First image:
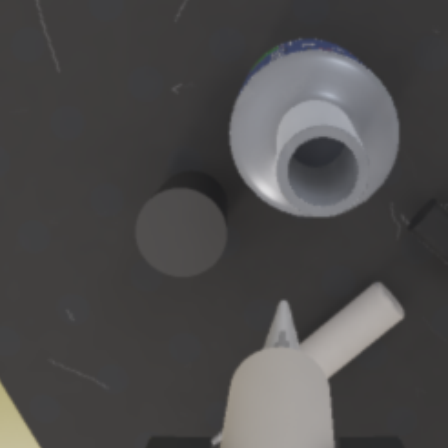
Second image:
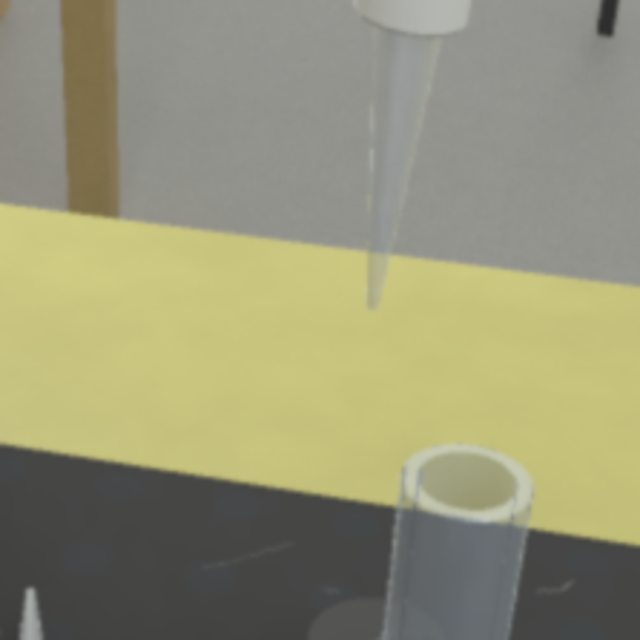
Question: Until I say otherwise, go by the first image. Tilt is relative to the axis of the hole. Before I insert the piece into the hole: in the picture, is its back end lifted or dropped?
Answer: Lifted
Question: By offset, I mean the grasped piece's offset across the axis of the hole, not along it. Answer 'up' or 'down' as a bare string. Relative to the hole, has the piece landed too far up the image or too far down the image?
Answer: down
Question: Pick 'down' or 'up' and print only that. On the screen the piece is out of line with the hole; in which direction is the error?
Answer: down
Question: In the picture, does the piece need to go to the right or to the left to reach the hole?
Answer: It needs to go to the right.
